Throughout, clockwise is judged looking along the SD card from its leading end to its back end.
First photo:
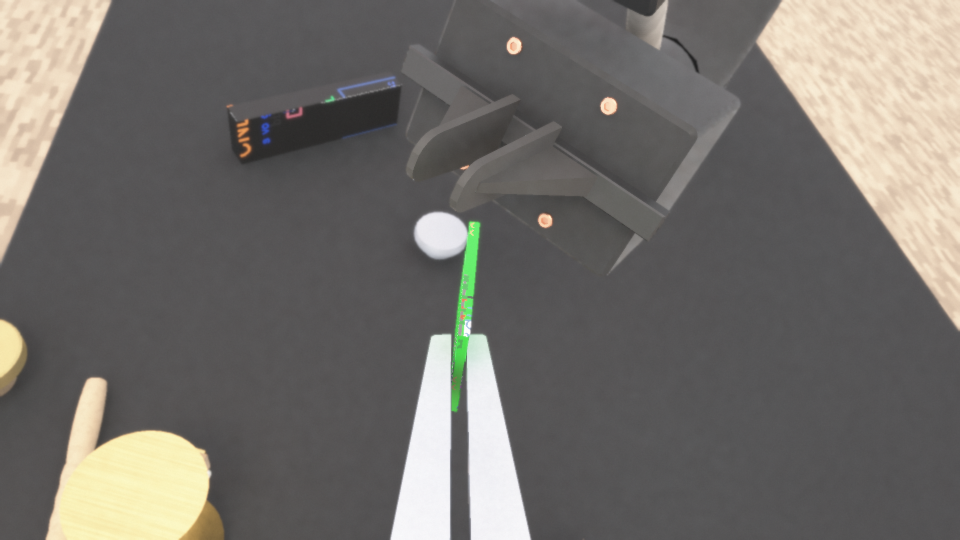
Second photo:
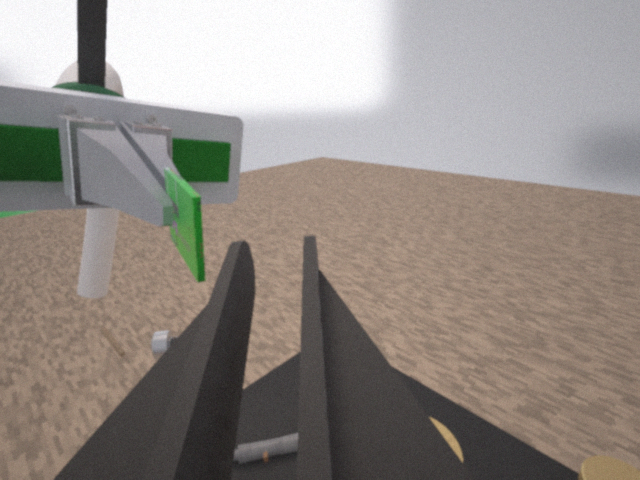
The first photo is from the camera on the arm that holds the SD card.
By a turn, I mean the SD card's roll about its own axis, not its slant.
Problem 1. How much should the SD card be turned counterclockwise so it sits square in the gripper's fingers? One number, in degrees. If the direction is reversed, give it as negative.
-6
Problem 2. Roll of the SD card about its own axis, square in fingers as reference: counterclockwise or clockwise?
counterclockwise
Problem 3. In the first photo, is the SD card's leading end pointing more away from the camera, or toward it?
away
